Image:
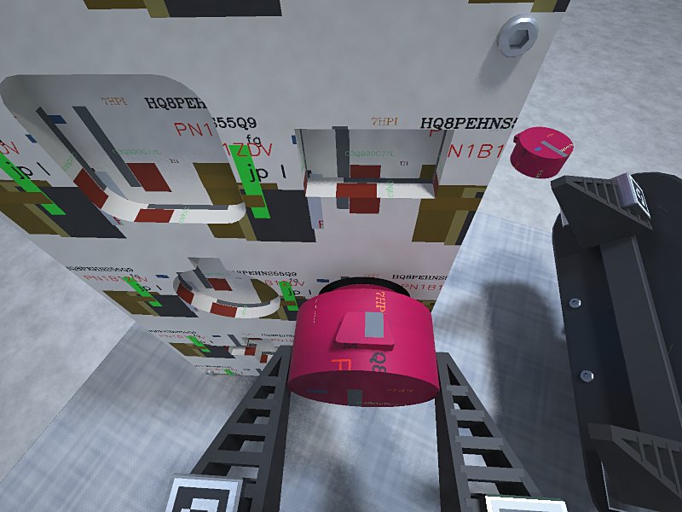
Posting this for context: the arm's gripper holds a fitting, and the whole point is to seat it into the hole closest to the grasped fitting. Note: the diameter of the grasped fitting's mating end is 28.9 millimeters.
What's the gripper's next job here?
It's lined up and straight, so guide it straight in.
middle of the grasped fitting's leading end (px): [363, 303]
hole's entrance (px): [363, 300]
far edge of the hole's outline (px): [363, 319]
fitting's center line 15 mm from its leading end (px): [363, 345]
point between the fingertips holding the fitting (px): [363, 351]
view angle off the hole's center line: 63.0 degrees
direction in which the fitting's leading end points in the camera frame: [0.06, -0.82, 0.56]
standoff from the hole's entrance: 2 mm
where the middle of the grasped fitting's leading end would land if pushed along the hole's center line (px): [364, 299]
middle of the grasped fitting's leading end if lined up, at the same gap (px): [363, 304]
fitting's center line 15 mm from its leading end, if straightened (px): [363, 345]
